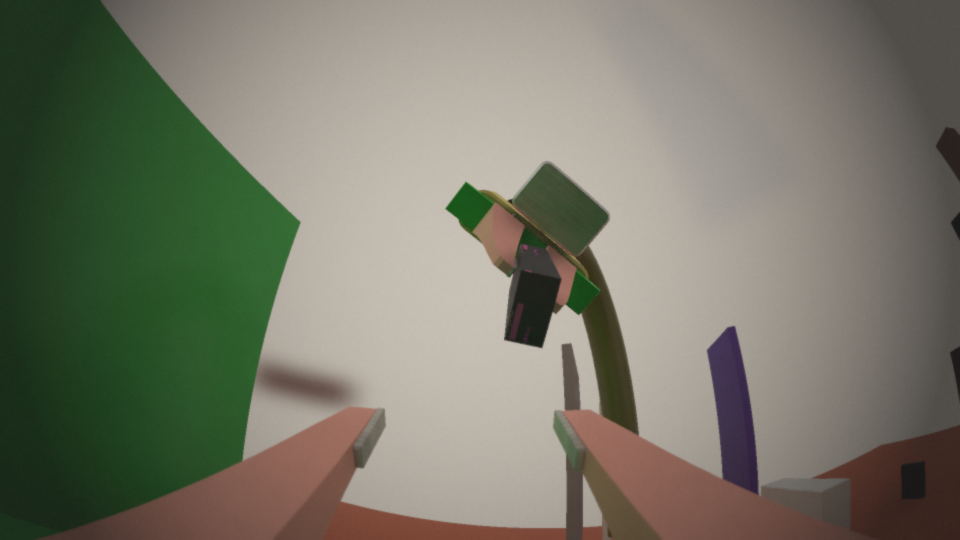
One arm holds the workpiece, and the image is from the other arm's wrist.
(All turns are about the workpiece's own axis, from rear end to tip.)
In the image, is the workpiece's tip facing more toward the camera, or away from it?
Toward
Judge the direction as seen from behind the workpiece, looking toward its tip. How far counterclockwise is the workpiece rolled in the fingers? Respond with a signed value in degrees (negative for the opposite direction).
-26
